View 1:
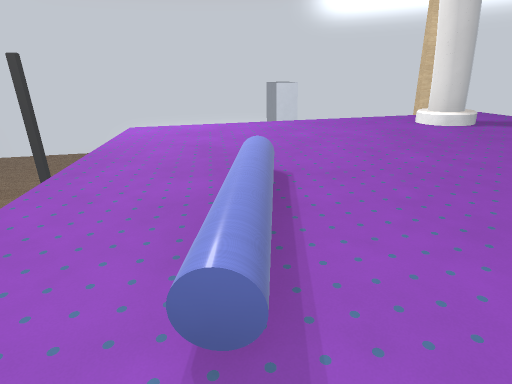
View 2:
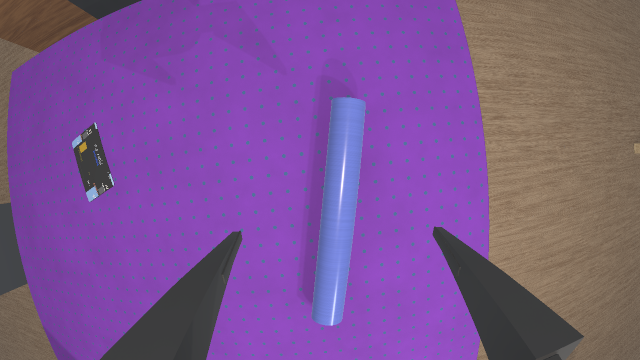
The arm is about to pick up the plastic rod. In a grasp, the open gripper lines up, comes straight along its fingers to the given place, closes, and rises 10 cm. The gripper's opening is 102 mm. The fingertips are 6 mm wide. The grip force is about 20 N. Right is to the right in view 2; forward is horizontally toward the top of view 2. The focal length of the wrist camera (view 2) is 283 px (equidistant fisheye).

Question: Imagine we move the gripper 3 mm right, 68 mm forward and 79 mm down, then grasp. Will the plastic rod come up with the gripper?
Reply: No.
